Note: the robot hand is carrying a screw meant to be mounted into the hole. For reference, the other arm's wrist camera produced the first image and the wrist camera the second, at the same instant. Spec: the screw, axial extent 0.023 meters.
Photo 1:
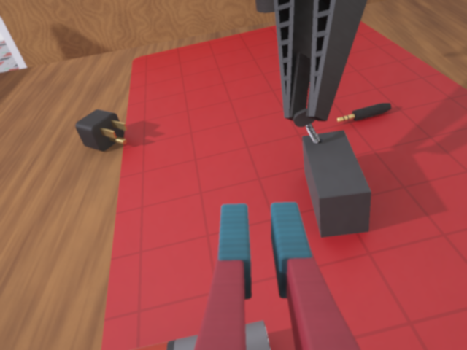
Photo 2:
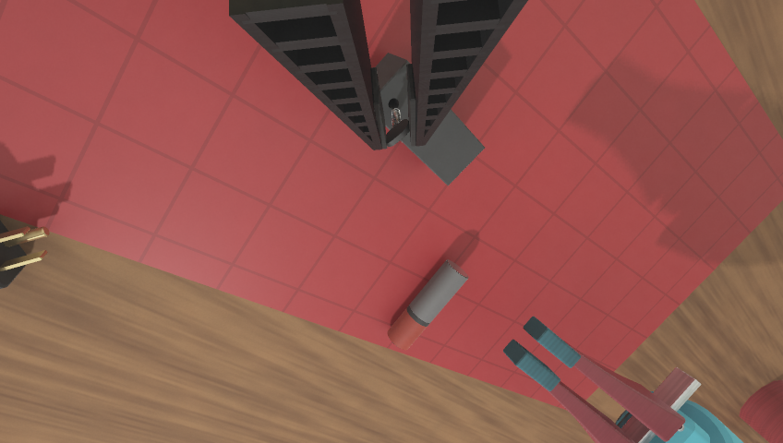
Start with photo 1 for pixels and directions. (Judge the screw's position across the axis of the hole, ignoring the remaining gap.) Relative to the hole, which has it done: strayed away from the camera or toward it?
toward
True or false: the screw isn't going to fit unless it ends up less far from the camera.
False
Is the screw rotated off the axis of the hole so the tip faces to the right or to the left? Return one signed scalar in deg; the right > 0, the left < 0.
20
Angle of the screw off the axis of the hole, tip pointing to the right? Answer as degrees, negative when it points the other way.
20
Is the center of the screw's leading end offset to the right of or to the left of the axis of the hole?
left
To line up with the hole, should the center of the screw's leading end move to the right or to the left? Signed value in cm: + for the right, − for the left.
0.16
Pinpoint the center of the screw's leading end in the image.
[316, 141]
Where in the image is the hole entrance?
[319, 140]
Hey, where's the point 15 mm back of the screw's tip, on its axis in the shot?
[307, 122]
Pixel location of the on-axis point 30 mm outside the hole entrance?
[317, 97]
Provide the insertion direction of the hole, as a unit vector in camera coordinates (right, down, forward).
[0.17, 0.77, 0.61]
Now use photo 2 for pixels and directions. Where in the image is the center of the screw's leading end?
[395, 112]
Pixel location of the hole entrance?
[393, 104]
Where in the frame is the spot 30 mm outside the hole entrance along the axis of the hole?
[416, 120]
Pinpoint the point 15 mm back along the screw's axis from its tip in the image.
[397, 128]
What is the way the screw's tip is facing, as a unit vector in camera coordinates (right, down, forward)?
[-0.03, -0.66, 0.75]
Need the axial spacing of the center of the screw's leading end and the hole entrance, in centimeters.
0.19
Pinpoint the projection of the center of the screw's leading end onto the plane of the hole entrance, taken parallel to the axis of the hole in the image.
[394, 111]
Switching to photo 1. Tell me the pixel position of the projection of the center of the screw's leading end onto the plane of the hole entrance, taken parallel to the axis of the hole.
[316, 143]
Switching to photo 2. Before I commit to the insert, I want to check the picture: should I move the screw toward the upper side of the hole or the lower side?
Move it toward the upper side in the picture.
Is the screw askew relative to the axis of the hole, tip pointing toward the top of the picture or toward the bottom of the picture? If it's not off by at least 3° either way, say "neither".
up
